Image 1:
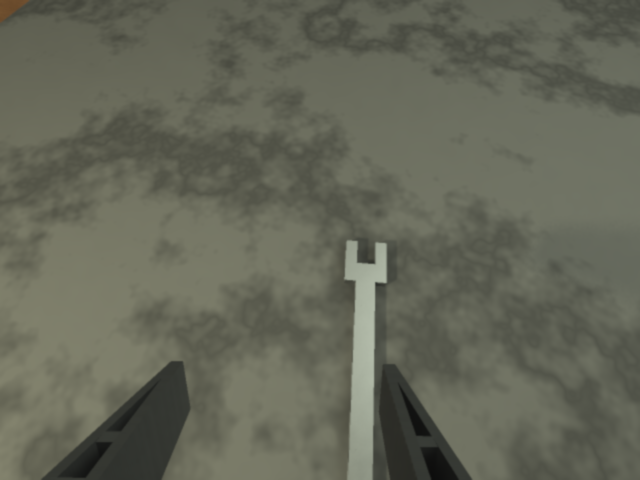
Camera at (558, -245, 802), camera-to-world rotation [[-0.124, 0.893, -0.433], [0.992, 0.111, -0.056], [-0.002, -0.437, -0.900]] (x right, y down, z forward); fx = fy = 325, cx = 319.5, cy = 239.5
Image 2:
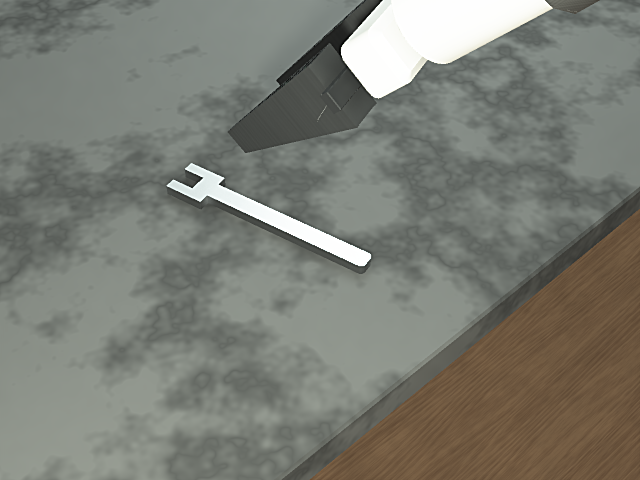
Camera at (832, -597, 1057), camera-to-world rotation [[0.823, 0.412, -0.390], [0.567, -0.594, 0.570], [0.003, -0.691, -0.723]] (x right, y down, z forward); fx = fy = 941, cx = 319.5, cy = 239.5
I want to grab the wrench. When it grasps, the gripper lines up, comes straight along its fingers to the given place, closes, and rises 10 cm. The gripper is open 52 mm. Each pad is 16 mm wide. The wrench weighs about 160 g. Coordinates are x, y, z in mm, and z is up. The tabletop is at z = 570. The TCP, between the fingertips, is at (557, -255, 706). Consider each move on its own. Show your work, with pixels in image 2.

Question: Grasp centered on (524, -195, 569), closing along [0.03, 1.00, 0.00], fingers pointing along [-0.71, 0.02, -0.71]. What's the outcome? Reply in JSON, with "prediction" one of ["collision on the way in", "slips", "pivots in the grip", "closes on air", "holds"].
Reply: Open fingertips: (260, 222) and (303, 183)
Their height above the table: -1 mm
Way in: a finger hits the wrench at (282, 225).
Answer: {"prediction": "collision on the way in"}

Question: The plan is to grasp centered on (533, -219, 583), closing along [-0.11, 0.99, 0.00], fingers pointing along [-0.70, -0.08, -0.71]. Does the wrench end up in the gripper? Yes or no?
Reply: Open fingertips: (253, 234) and (290, 189)
Their height above the table: 13 mm
Way in: clear.
The fingers overlap it by 1 mm from their tips.
They meet a corner or a slope.
That's too steep for friction to hold.
Answer: No

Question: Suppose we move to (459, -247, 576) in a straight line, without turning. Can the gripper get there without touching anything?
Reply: Path of the gripper's tip: (262, 114) to (170, 200)
Height above the table: 136 mm to 6 mm
After 154 mm, a finger hits the wrench at (201, 182).
Answer: No

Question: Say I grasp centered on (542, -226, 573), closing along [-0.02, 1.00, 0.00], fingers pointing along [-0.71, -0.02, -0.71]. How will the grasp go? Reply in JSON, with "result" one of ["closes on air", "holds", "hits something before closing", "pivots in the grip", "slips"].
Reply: Open fingertips: (256, 254) and (298, 210)
Their height above the table: 3 mm
Way in: a finger hits the table at (307, 218).
Answer: {"result": "hits something before closing"}

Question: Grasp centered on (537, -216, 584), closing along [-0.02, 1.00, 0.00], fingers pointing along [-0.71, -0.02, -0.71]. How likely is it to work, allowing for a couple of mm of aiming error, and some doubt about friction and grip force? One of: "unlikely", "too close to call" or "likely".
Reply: Open fingertips: (258, 232) and (300, 190)
Their height above the table: 14 mm
Way in: clear.
Between the pads: nothing. They close 1 mm short of it.
Answer: unlikely

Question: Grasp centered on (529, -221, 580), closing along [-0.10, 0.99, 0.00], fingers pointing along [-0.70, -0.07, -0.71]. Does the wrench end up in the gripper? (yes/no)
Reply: Open fingertips: (248, 236) and (286, 192)
Their height above the table: 10 mm
Way in: clear.
The fingers overlap it by 5 mm from their tips.
Width at the pads: 14 mm
Once gripped, the pads press on it about 5° from head-on.
Weight: about 160 g
Center of mass: (260, 215)
The pads can hold that.
Answer: yes

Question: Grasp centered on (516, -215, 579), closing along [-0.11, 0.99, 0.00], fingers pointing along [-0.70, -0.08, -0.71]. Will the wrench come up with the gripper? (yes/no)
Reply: Open fingertips: (239, 226) and (276, 182)
Their height above the table: 9 mm
Way in: clear.
The fingers overlap it by 7 mm from their tips.
Width at the pads: 14 mm
Once gripped, the pads press on it head-on.
Weight: about 160 g
Center of mass: (260, 215)
The pads can hold that.
Answer: yes

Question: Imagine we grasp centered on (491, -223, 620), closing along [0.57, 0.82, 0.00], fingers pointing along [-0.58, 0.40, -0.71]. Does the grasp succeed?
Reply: Open fingertips: (184, 163) and (255, 146)
Their height above the table: 50 mm
Way in: clear.
Between the pads: nothing. They close 51 mm short of it.
Answer: No
